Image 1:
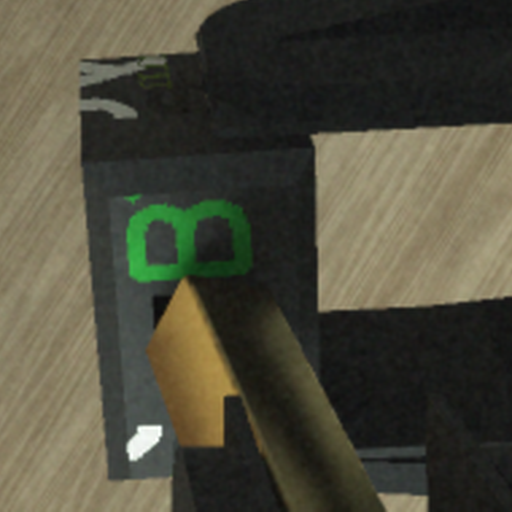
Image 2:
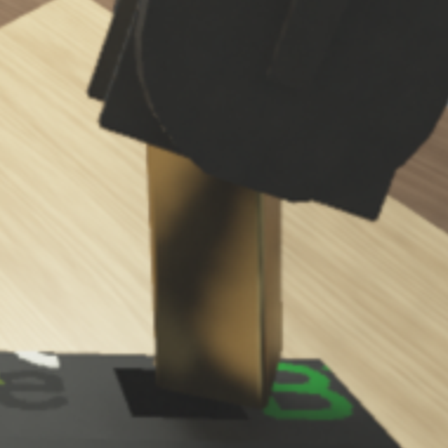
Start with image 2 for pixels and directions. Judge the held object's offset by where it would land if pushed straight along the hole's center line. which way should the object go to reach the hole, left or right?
left
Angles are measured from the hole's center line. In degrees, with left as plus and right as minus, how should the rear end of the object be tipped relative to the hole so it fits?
-3°
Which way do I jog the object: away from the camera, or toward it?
toward
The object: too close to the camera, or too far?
Too far
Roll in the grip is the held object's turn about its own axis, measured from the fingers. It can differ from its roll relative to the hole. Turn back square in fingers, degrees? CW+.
-23°
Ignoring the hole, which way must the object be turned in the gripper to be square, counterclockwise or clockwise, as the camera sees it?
It must be turned counterclockwise in the gripper.
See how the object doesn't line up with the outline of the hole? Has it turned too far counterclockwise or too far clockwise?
clockwise
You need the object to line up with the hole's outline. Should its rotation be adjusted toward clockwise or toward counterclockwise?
It should be adjusted toward counterclockwise.
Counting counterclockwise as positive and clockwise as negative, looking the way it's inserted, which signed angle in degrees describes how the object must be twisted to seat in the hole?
27°
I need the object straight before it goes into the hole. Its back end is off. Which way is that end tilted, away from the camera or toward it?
Toward the camera.
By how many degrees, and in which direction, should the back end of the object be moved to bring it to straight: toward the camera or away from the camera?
13°, away from the camera
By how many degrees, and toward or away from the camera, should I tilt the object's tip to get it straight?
13 degrees, toward the camera.
